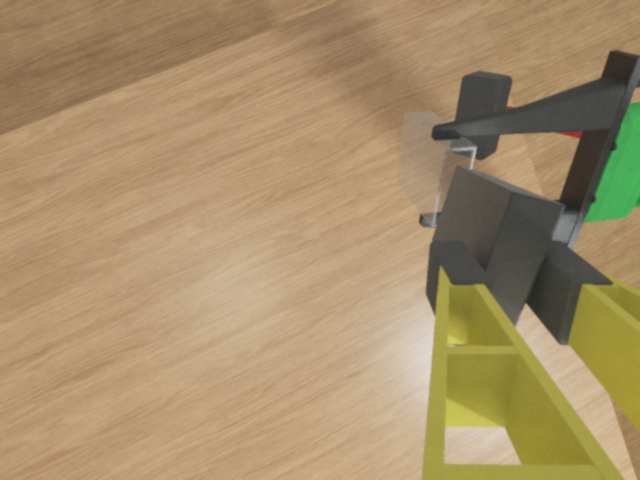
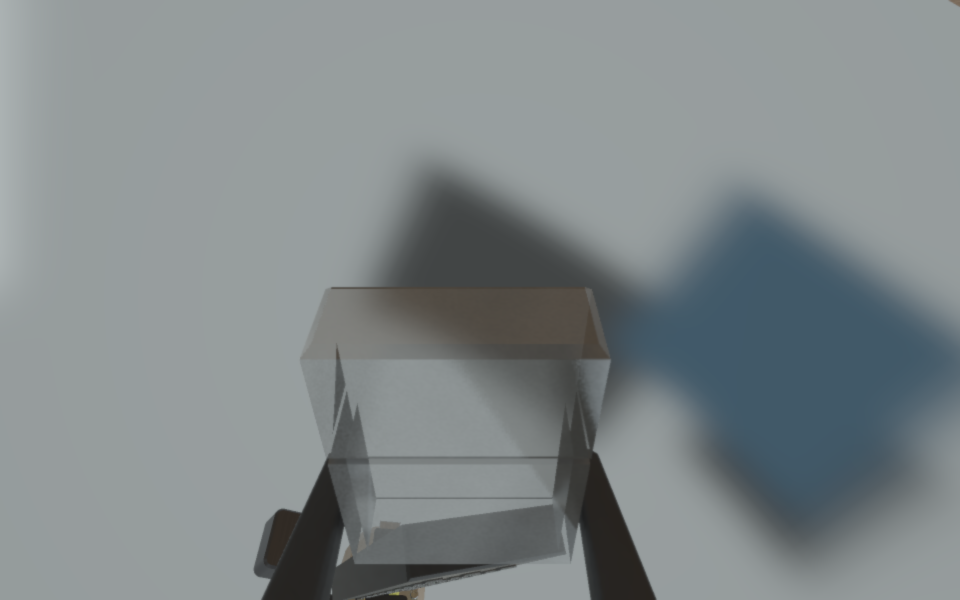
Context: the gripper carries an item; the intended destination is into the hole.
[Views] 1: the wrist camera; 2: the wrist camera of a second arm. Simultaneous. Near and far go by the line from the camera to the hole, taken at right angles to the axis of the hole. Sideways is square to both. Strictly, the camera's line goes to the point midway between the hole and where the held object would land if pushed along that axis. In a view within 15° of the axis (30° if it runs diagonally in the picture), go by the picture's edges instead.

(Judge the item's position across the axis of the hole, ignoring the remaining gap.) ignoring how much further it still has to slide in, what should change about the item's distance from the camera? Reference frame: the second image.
make it closer

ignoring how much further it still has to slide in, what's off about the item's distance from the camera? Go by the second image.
it's too far

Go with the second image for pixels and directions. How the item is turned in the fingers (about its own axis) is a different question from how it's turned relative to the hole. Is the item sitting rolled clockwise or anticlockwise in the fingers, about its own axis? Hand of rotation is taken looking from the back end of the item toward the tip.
Clockwise

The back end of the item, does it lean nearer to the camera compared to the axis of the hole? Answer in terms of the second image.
No

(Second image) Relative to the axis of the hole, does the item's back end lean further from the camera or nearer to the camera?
Further

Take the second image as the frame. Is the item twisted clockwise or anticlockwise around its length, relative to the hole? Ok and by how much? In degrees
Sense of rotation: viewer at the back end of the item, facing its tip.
14° clockwise

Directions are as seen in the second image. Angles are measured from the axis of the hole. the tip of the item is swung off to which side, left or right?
right

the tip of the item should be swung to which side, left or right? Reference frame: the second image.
left
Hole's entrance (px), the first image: [452, 189]
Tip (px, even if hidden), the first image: [455, 206]
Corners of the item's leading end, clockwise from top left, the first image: [457, 166], [478, 172], [453, 244], [433, 238]
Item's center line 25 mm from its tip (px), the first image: [460, 213]
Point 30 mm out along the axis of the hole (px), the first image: [478, 215]
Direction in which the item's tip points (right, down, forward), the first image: [0.20, -0.21, 0.96]
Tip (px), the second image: [488, 539]
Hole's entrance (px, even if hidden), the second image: [463, 526]
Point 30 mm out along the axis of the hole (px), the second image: [465, 586]
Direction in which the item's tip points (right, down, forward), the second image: [0.35, -0.48, -0.81]
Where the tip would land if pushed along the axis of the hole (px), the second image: [488, 520]
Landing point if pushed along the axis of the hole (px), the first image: [448, 198]

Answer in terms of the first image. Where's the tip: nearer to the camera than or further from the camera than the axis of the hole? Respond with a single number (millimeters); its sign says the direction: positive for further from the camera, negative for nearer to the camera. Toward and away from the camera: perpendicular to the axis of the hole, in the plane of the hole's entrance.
3.1

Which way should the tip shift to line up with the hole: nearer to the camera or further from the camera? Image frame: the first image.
Nearer

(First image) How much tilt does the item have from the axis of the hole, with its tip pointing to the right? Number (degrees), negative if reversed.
1
